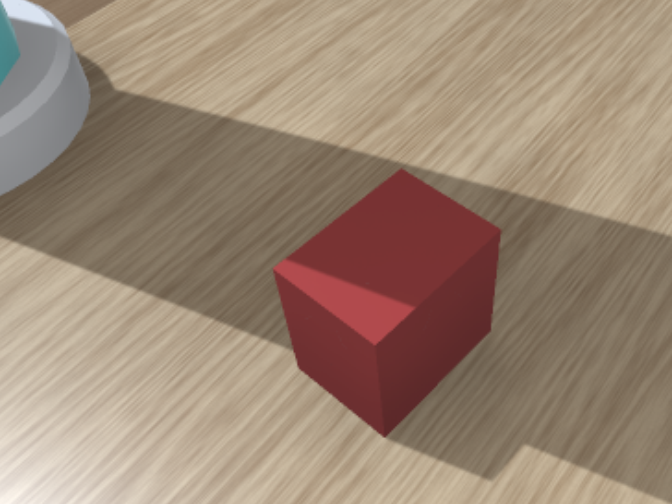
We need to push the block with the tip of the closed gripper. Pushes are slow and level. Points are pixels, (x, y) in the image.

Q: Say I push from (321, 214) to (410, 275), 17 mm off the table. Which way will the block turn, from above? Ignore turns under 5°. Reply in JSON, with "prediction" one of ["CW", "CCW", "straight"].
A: {"prediction": "CW"}

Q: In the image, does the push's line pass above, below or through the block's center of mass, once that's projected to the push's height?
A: Above it

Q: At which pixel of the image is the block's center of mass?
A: (393, 303)
